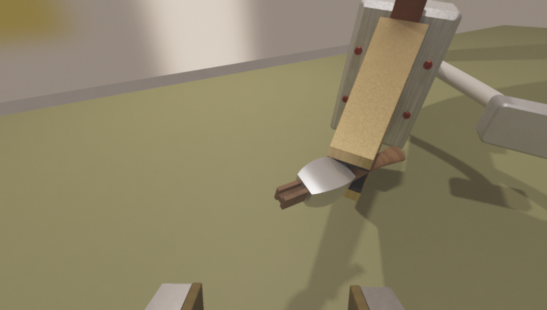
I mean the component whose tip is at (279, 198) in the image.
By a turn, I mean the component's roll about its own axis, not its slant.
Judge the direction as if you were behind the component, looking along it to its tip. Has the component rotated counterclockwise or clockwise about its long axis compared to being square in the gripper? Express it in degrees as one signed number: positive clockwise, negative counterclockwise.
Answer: -11
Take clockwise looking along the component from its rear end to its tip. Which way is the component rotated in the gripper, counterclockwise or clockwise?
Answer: counterclockwise
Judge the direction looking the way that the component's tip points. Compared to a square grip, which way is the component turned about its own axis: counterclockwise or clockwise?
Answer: counterclockwise
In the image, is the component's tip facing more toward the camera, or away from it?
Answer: toward
